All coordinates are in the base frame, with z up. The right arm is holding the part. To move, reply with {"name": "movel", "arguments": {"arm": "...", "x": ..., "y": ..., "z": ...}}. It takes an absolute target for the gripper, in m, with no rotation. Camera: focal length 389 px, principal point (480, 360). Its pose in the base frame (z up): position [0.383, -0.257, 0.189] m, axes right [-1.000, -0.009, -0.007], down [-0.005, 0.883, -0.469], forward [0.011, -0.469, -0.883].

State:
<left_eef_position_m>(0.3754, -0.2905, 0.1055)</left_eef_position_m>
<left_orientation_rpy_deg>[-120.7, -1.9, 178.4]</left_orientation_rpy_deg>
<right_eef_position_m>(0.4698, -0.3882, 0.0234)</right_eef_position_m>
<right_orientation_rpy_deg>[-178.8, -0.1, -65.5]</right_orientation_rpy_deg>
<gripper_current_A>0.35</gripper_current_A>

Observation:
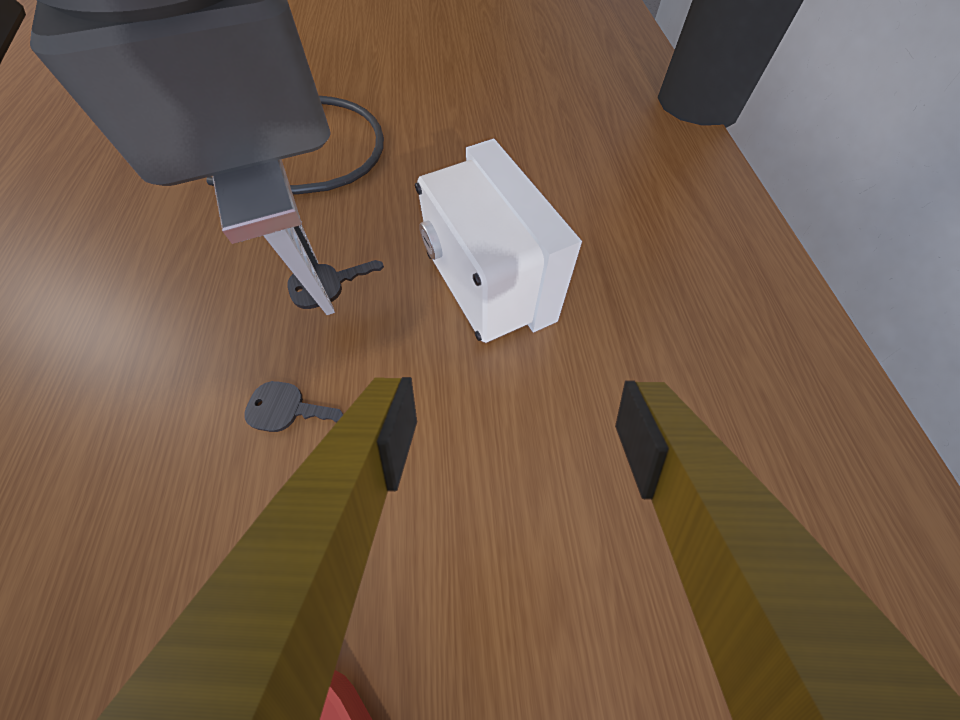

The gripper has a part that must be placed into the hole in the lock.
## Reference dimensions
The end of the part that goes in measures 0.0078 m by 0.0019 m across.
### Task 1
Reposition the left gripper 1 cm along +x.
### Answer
{"name": "movel", "arguments": {"arm": "left", "x": 0.3854, "y": -0.2905, "z": 0.1055}}
